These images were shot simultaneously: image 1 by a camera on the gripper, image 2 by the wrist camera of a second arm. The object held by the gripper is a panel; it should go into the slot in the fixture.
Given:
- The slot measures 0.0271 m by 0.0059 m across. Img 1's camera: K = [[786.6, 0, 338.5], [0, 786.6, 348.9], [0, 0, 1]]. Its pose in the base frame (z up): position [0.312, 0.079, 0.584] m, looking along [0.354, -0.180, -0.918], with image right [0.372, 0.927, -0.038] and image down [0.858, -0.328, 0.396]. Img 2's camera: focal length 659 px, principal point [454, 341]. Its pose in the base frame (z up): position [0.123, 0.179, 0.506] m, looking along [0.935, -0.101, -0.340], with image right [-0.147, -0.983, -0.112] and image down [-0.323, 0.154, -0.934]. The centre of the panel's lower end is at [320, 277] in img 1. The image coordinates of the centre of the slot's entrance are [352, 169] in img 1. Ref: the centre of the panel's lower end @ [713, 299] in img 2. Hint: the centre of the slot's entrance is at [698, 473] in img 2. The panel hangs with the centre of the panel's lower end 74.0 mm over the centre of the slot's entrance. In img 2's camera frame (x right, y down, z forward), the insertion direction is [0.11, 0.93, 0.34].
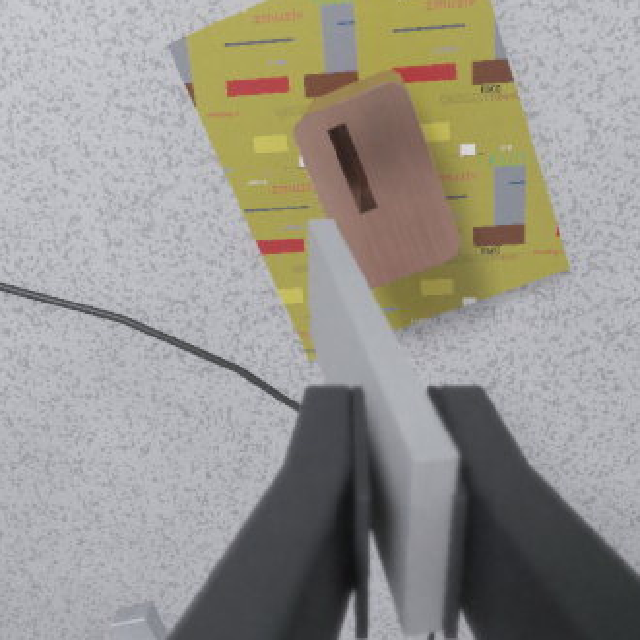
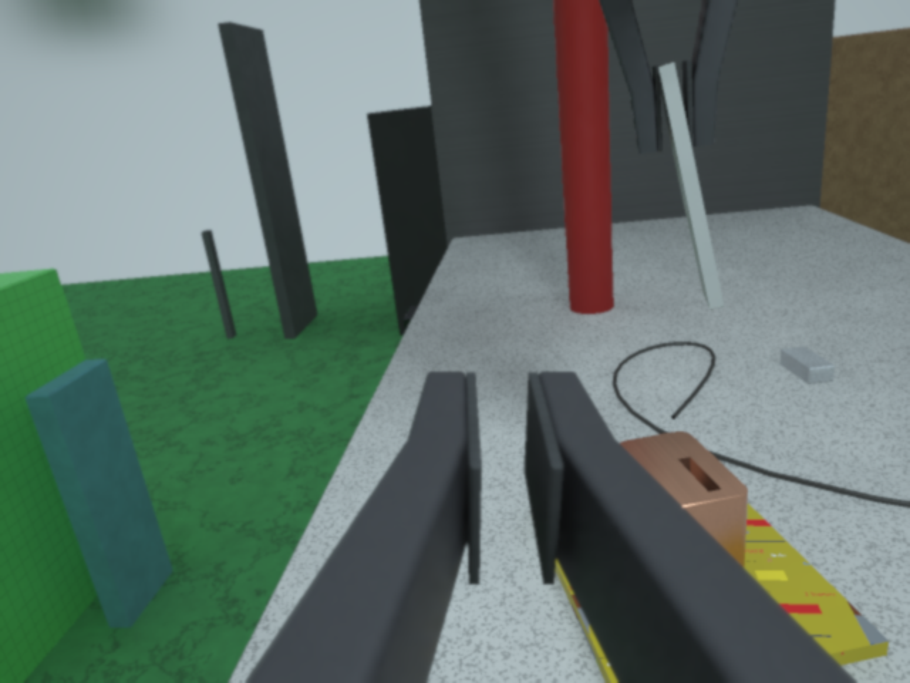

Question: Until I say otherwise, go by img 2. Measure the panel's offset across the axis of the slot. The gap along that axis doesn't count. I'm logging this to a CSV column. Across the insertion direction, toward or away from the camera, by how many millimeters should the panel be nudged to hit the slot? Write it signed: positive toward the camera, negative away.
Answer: 10
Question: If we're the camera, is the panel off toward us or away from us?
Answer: away from us
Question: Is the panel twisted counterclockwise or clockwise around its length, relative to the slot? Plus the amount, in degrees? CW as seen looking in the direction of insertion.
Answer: clockwise, 22°
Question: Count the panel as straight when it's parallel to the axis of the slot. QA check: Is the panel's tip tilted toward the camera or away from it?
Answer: The tip is tilted 2° toward the camera.
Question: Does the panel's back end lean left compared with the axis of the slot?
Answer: yes
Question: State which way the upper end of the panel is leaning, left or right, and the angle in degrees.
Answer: Left, 12 degrees
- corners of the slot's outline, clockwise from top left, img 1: [326, 130], [345, 122], [378, 207], [360, 214]
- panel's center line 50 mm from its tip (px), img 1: [364, 387]
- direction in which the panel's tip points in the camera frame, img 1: [-0.16, -0.44, 0.89]
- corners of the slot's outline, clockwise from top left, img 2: [677, 459], [690, 456], [722, 489], [708, 491]
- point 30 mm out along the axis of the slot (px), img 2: [699, 410]
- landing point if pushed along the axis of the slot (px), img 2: [709, 462]
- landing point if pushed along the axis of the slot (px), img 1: [335, 201]
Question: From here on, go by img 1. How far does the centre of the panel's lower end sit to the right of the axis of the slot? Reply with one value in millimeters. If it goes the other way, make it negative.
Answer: -5
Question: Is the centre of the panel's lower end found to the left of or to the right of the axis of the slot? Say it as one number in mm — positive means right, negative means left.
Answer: -5
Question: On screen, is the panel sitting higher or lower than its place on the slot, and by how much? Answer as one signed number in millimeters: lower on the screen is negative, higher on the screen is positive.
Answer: -10 mm
